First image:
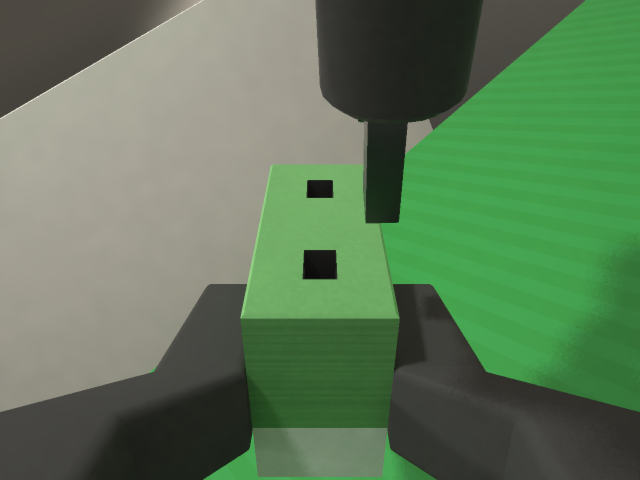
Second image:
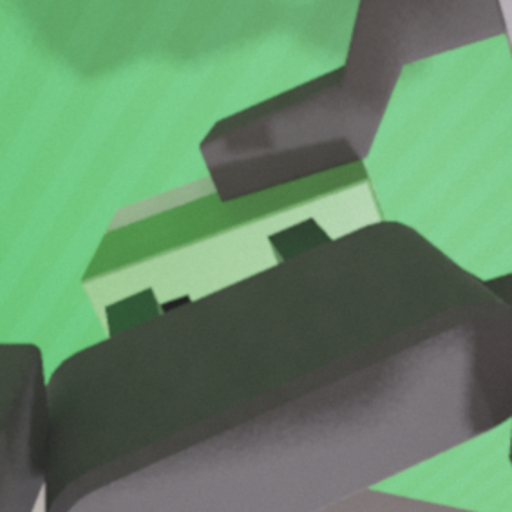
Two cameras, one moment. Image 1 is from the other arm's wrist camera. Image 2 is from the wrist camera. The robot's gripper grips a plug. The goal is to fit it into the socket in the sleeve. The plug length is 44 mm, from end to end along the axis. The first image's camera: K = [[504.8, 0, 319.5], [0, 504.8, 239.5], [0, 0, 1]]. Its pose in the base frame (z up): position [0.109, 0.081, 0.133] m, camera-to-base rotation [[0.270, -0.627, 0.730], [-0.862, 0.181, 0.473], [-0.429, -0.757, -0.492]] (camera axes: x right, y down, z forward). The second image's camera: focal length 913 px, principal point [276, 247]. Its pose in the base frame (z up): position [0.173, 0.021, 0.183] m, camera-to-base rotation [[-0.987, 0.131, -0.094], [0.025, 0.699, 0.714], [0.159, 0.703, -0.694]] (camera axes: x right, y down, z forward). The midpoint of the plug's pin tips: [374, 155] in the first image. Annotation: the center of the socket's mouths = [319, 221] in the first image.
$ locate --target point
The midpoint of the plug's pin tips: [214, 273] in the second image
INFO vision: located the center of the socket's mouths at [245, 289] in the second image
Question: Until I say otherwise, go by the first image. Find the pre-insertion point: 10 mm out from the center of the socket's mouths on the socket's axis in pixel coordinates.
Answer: [319, 159]
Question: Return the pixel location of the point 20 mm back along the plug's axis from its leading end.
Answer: [379, 9]
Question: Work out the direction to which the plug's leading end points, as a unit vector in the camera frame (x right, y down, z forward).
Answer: [0.05, 0.69, 0.72]
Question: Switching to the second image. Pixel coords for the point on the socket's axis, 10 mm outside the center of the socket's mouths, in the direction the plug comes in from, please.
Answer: [242, 320]
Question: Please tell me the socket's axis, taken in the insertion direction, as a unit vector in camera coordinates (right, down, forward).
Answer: [0.00, -0.37, 0.93]
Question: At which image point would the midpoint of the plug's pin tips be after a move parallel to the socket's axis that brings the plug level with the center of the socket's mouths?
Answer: [219, 243]
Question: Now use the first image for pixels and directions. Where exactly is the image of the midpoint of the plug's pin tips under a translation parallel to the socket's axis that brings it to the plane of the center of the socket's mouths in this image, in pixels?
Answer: [370, 219]
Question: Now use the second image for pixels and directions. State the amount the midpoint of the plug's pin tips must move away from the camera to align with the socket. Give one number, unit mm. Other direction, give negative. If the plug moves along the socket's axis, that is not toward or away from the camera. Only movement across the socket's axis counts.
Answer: +6.4
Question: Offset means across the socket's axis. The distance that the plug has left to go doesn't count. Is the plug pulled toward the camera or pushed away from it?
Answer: pulled
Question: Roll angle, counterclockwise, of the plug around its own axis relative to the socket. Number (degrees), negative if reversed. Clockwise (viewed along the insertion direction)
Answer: -1
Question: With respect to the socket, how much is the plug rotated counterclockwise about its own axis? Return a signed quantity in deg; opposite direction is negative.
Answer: -1
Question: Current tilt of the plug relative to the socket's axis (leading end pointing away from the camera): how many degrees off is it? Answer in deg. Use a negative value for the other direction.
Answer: +4
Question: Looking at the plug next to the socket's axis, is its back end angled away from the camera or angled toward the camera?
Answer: Toward
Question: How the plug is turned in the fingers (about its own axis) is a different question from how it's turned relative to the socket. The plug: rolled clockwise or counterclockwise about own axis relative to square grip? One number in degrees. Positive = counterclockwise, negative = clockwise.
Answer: +20
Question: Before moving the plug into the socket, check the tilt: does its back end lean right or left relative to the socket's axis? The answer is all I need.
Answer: Right
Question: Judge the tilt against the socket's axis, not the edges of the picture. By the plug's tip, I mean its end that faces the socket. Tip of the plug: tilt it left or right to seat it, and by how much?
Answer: Right by 13°
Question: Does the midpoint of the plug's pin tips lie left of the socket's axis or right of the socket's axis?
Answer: Left
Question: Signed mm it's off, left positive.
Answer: 4.3 mm
